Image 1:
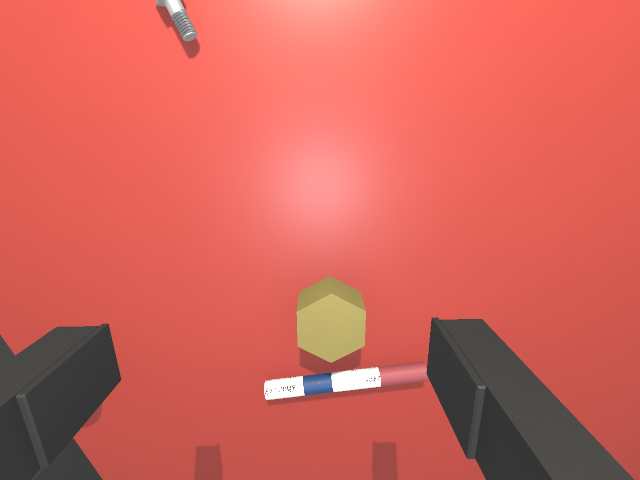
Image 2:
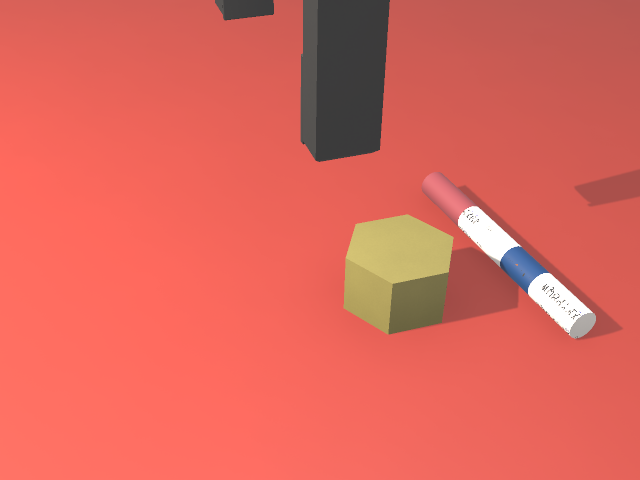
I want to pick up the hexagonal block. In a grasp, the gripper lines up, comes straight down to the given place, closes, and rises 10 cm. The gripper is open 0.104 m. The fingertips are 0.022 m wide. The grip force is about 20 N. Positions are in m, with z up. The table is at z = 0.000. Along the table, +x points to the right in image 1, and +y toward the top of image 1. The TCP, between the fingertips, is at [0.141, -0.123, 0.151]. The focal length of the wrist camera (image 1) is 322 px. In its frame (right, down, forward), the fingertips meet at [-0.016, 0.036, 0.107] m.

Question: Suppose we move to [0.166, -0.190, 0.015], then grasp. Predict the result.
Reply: It's held firmly, and lifts cleanly.

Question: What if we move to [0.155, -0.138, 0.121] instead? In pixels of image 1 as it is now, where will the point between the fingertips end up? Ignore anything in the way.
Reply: [314, 335]

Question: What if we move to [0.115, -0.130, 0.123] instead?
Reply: [219, 322]
